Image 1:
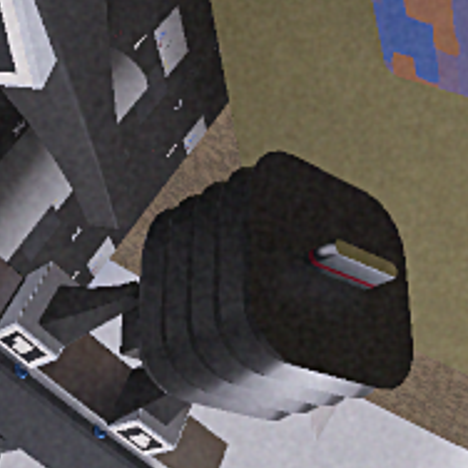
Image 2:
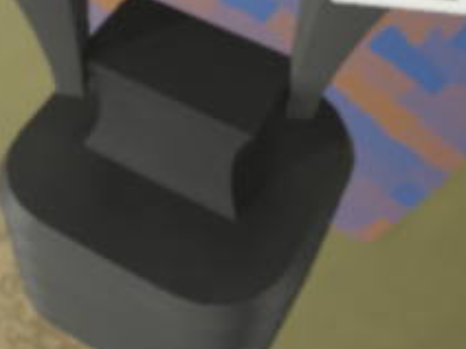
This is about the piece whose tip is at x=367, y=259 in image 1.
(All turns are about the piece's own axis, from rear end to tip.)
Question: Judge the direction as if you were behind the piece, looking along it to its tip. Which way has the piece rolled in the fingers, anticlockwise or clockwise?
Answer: Clockwise
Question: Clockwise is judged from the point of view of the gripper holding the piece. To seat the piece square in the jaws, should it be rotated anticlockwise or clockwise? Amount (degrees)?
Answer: 24 degrees anticlockwise
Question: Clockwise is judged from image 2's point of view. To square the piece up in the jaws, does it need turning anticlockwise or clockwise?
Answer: Anticlockwise
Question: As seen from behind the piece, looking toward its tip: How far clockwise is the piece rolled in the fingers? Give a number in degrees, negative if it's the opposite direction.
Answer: +24
